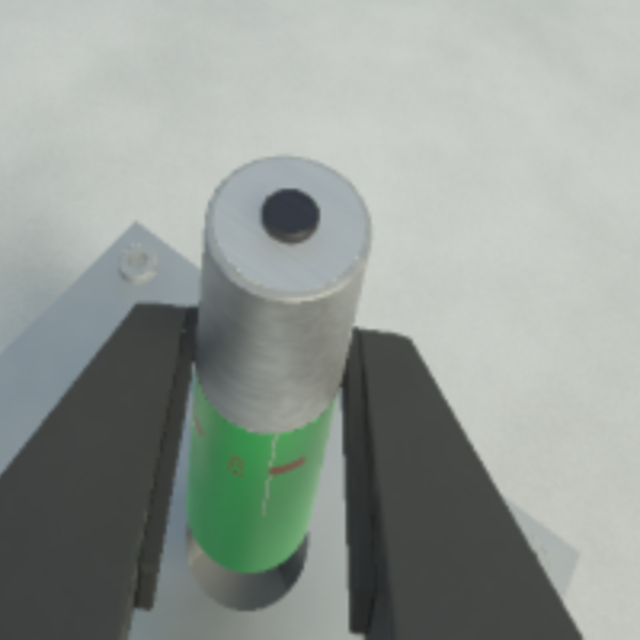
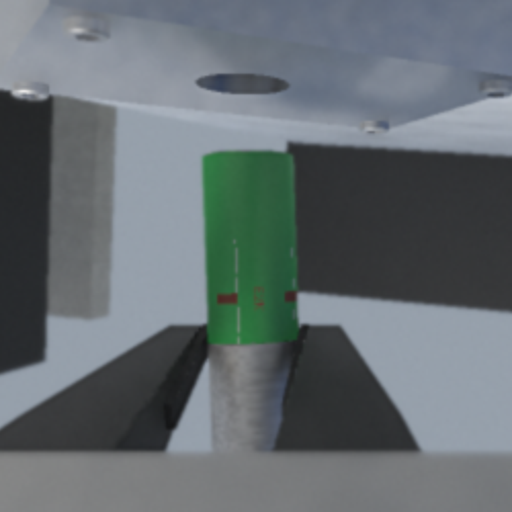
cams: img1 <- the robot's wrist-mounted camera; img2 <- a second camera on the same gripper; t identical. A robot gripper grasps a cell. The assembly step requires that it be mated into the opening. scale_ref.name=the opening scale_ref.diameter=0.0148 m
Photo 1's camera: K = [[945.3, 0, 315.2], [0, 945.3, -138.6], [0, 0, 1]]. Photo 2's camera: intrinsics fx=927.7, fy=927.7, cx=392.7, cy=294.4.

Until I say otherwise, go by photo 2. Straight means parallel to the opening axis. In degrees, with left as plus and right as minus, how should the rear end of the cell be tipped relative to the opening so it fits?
+2°

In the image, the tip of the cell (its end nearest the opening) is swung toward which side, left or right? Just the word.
left

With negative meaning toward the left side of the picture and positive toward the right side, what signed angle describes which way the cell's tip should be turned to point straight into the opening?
+2°

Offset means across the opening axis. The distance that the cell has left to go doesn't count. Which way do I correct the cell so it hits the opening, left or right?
left

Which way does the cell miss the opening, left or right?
right

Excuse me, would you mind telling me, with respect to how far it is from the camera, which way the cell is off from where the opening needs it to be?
Too near the camera
